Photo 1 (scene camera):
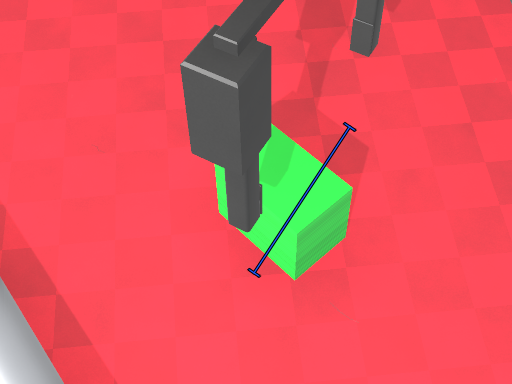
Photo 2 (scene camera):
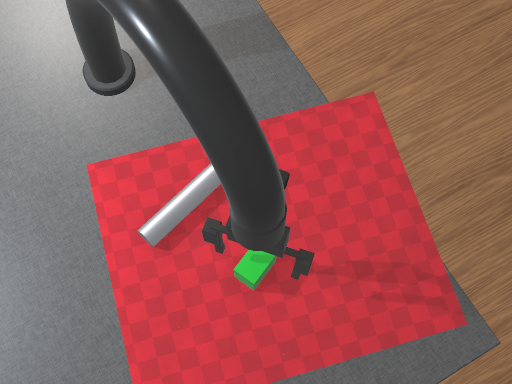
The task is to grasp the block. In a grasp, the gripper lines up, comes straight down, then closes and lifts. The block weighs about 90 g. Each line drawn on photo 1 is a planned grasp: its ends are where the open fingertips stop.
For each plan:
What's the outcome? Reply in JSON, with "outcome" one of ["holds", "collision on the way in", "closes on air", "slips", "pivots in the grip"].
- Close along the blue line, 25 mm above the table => {"outcome": "holds"}
